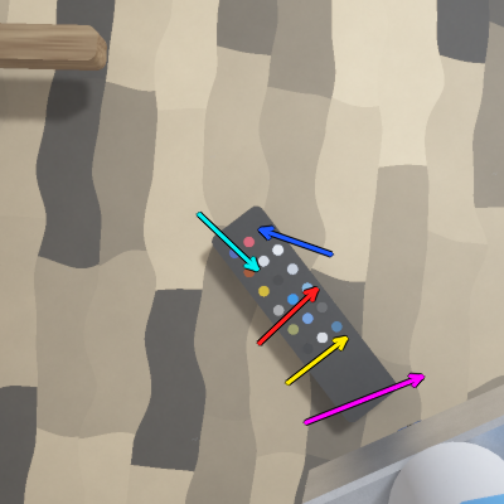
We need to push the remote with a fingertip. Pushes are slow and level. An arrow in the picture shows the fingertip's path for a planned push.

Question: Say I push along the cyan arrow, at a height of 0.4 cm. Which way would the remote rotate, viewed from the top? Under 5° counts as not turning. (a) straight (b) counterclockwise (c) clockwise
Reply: a
